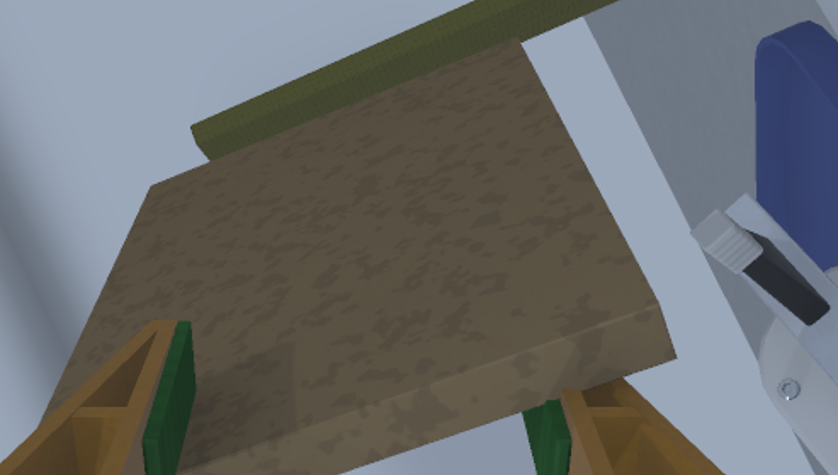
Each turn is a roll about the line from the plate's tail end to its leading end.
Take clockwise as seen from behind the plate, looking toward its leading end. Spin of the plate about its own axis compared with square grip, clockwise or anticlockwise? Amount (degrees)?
Anticlockwise, 23 deg
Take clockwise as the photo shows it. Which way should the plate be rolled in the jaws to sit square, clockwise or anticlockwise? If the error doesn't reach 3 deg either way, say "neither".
Clockwise
